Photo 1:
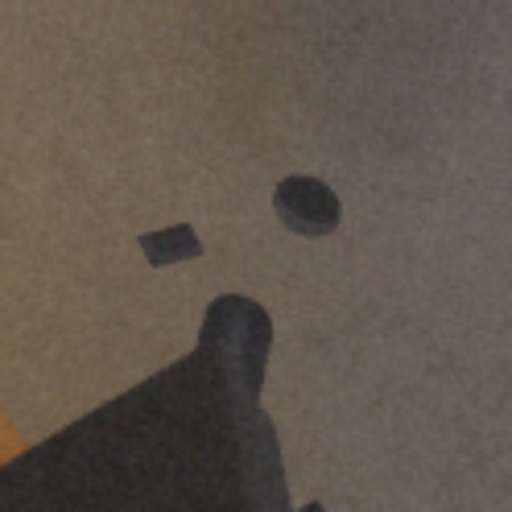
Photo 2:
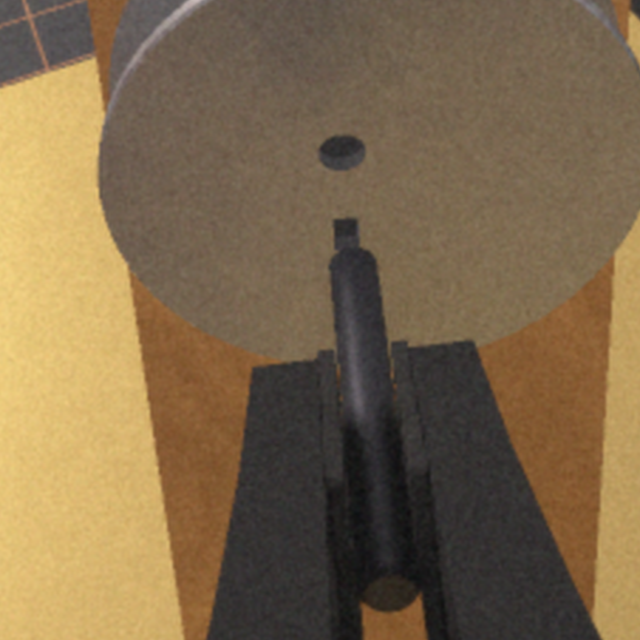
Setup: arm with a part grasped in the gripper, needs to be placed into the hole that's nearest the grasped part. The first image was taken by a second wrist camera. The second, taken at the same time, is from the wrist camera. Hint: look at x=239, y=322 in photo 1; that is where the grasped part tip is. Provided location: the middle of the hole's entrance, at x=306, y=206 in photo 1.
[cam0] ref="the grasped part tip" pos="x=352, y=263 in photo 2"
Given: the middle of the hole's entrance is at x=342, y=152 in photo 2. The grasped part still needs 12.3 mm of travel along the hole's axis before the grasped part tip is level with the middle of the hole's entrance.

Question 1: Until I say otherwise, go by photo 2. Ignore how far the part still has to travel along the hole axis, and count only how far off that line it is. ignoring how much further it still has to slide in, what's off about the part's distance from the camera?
it's too far
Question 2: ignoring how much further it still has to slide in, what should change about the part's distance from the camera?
make it closer
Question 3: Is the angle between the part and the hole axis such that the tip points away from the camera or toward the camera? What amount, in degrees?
away, 4°
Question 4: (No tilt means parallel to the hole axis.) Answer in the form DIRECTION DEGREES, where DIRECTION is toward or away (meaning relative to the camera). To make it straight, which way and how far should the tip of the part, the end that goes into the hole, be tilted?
toward 4
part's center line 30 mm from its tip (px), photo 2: x=385, y=551
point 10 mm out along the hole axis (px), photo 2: x=349, y=225
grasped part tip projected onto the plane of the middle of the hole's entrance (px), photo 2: x=343, y=172
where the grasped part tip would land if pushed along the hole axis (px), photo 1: x=274, y=215
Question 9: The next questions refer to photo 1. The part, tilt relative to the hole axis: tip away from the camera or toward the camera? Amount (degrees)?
away, 3°
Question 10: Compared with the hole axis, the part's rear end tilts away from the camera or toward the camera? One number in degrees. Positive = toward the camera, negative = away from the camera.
+3
